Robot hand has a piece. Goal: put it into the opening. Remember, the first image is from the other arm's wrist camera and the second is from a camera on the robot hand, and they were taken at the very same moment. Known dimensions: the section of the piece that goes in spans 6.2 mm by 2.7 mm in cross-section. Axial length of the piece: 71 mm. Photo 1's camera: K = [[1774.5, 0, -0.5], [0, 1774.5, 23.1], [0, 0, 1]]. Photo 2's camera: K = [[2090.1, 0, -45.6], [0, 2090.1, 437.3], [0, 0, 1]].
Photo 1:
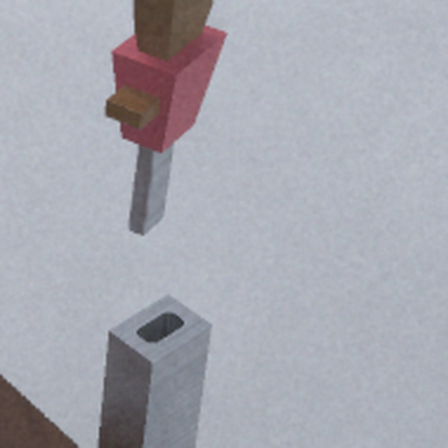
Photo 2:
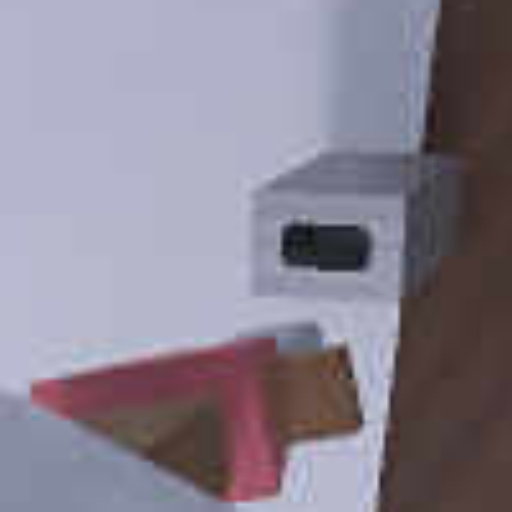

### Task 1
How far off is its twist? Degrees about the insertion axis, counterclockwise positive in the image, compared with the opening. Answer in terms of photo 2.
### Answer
+15

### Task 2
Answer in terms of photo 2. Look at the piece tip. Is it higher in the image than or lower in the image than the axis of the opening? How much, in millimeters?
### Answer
lower, 4.6 mm

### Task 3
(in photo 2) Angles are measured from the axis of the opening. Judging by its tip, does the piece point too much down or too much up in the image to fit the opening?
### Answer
up

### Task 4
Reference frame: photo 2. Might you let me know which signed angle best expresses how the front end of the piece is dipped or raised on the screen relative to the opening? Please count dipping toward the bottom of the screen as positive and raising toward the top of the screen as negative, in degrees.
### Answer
-2°

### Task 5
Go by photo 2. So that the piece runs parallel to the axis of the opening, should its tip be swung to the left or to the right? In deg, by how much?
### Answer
left, 4°

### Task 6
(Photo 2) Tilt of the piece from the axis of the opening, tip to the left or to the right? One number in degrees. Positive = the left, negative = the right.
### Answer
-4
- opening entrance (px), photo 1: (160, 327)
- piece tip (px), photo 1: (145, 222)
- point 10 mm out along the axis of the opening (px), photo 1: (167, 270)
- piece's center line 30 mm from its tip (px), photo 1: (172, 24)
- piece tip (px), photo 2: (281, 342)
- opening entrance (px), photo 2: (326, 247)
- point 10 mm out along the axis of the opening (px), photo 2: (299, 267)
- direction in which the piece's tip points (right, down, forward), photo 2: [0.42, -0.25, 0.87]
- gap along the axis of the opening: 15.3 mm
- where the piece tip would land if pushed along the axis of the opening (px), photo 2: (323, 306)
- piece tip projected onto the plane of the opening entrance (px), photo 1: (136, 310)

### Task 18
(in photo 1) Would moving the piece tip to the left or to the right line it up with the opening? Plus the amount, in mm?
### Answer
right, 3.5 mm
